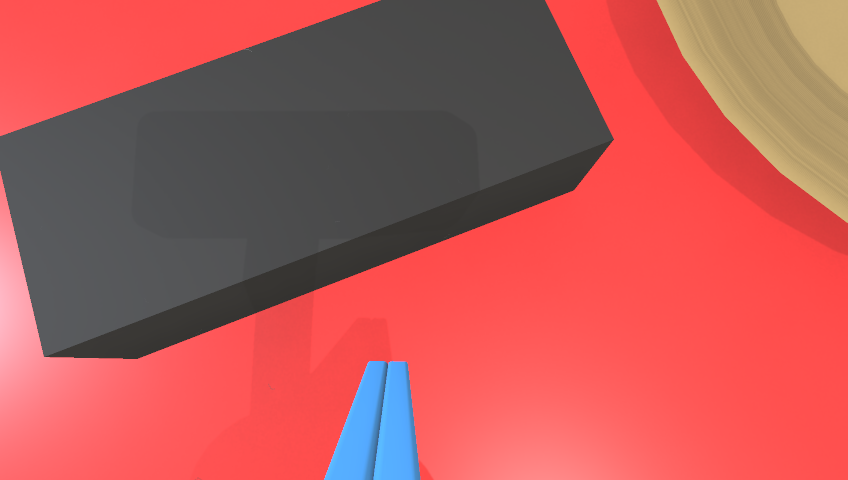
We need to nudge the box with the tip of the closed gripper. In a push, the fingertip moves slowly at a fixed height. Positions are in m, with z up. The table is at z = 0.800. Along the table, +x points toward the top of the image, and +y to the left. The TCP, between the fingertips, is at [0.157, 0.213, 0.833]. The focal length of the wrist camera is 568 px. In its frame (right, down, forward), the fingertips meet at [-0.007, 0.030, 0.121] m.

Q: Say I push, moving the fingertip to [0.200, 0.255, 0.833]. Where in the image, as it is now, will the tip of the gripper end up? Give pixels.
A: [208, 190]

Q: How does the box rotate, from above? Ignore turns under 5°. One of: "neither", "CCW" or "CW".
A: CW
